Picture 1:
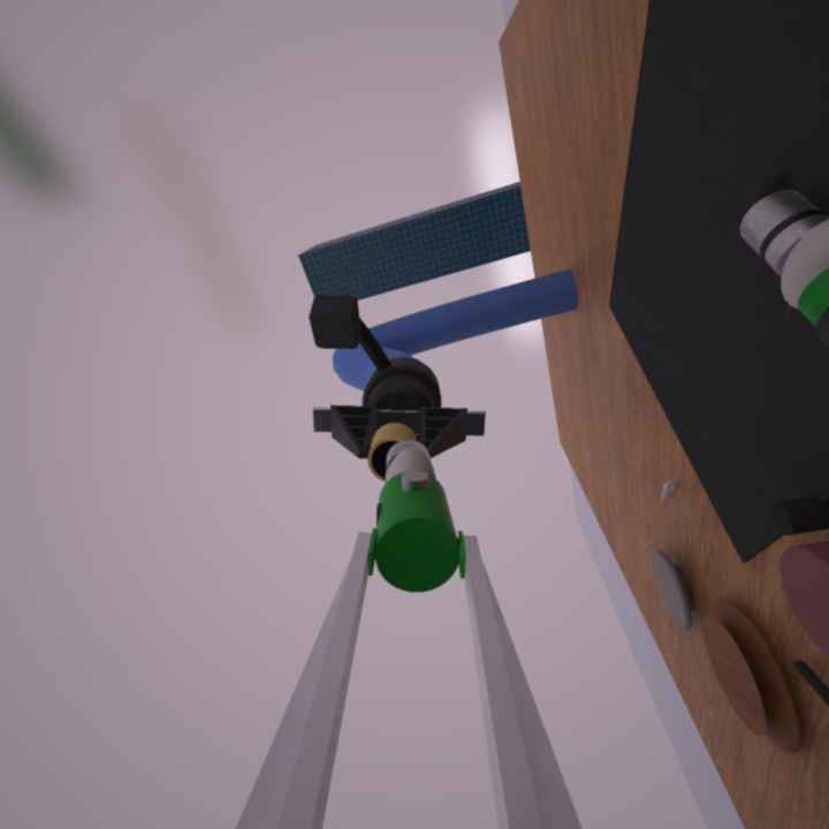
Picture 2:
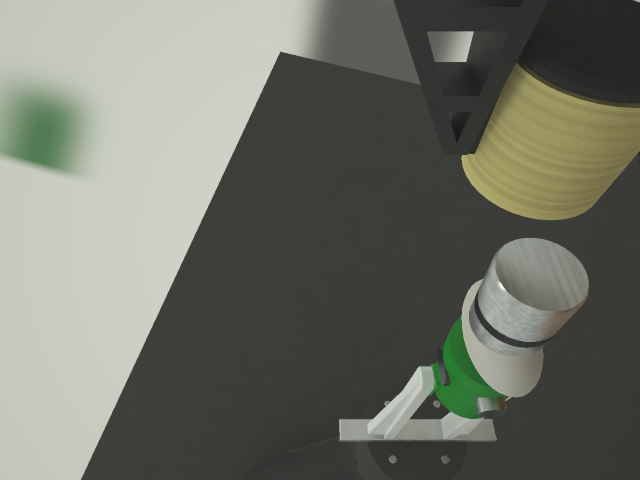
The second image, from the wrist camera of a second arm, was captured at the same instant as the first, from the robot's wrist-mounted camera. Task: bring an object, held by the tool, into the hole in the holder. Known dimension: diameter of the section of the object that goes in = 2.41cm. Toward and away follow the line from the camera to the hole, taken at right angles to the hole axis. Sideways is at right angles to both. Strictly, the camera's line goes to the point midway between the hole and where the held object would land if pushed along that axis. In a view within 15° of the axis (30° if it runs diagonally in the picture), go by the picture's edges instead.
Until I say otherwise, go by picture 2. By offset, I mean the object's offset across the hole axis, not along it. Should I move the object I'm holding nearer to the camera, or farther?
I should move it farther.

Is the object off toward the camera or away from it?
toward

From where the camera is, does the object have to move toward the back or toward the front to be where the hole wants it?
back

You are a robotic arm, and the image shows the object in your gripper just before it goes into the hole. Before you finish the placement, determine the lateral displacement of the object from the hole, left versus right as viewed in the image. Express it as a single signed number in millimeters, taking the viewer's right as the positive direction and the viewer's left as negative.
+16 mm

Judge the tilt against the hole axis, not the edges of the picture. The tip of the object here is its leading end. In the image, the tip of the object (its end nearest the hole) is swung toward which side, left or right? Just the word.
left

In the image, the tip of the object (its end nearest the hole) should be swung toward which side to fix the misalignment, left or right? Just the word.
right

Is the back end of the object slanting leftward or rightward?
It slants rightward.
